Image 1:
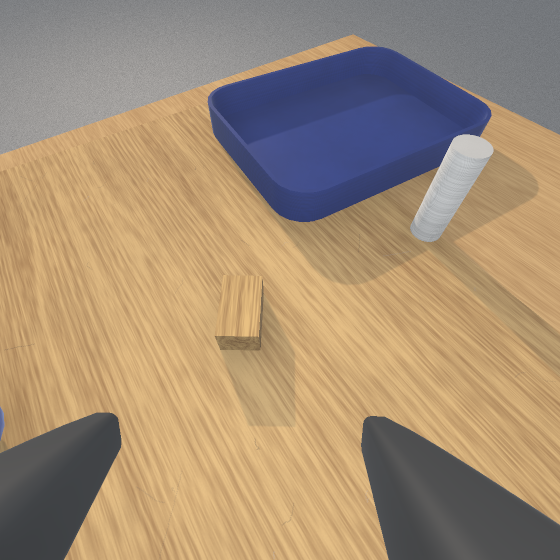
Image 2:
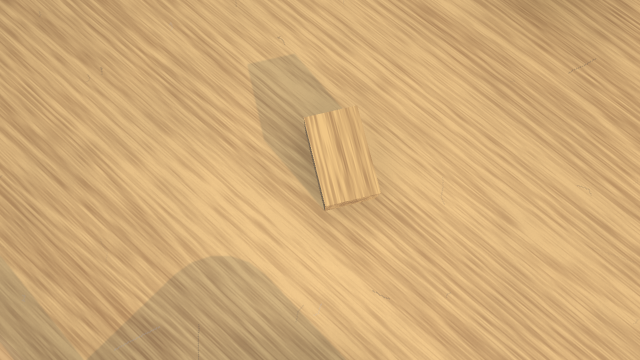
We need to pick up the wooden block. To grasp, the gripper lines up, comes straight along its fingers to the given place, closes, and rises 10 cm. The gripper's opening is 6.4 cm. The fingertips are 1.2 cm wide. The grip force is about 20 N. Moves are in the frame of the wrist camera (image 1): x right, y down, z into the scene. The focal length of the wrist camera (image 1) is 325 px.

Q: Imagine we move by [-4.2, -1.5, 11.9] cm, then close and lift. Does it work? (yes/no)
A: no

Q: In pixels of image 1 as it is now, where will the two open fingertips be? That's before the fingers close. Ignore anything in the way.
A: [145, 318] and [247, 320]
